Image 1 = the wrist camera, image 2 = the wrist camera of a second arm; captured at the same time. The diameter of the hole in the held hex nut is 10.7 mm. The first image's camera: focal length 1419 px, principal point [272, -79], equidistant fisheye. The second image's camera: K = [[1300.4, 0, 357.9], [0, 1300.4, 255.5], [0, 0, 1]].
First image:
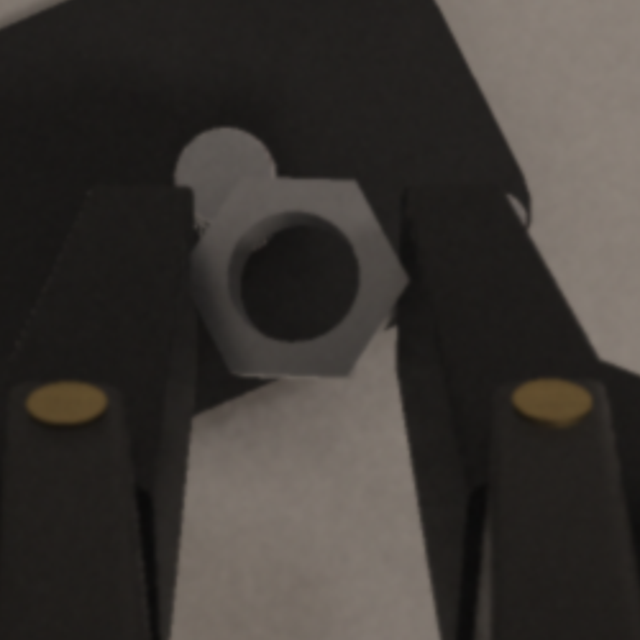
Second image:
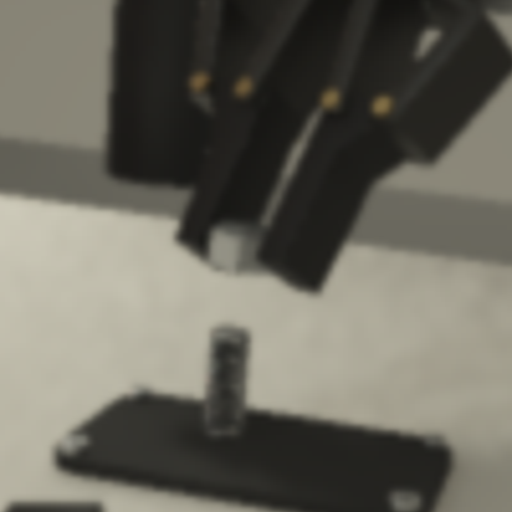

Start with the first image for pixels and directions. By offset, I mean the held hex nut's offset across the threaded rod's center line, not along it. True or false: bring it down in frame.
False
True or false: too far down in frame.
True
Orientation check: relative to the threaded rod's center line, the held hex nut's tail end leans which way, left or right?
left
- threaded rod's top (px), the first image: [224, 176]
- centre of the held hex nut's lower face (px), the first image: [301, 286]
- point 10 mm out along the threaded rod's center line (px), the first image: [218, 156]
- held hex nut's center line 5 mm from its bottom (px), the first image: [296, 280]
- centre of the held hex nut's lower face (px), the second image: [245, 265]
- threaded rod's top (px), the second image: [230, 331]
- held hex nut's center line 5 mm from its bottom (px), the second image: [248, 245]
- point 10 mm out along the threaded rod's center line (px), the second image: [233, 289]
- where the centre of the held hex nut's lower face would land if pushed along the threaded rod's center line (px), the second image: [241, 316]
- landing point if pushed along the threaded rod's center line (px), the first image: [302, 299]
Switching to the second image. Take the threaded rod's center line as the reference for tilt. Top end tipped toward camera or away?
toward
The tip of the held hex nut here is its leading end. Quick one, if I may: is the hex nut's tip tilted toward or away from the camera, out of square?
Away
